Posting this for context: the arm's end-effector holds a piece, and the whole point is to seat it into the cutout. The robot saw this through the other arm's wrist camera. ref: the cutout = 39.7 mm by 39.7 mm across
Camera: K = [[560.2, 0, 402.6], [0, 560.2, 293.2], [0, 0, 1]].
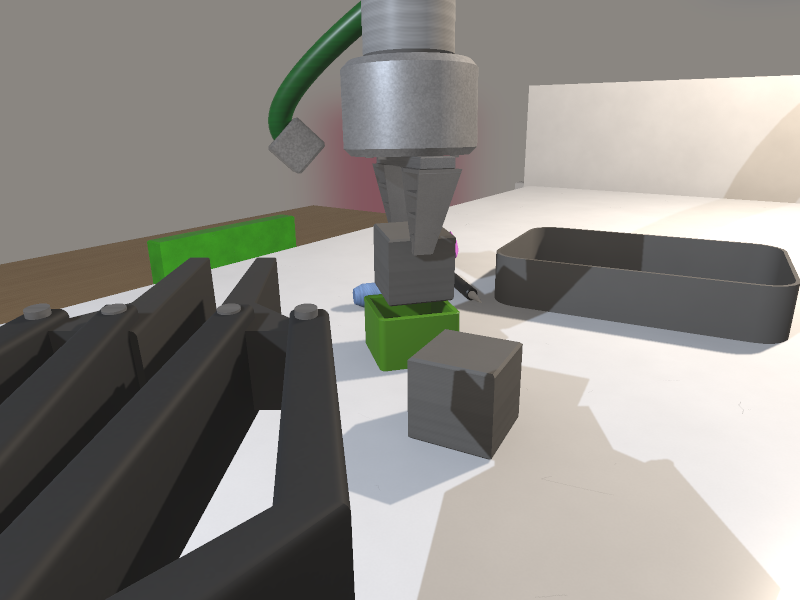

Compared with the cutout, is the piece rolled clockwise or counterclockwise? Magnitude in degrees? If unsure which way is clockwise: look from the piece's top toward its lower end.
0°
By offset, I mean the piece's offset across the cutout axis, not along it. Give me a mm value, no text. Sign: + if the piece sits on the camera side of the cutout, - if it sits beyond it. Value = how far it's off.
-9
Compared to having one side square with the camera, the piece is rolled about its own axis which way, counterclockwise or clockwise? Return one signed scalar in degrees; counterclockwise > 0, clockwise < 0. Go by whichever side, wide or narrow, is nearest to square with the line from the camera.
16
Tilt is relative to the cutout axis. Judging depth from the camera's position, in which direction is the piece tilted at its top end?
Toward the camera's position
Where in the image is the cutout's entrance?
(409, 303)
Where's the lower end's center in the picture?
(412, 292)
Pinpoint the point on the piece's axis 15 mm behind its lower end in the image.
(412, 269)
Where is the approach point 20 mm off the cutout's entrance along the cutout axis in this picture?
(409, 271)
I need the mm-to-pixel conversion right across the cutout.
1.7
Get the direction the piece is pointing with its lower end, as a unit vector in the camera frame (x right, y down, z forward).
[0.00, 0.93, 0.37]
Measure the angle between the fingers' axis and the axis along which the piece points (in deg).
6
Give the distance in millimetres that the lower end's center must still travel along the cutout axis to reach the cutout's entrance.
4 mm
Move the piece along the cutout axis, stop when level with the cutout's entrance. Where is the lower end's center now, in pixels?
(412, 298)
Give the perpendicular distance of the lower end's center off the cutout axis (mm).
9
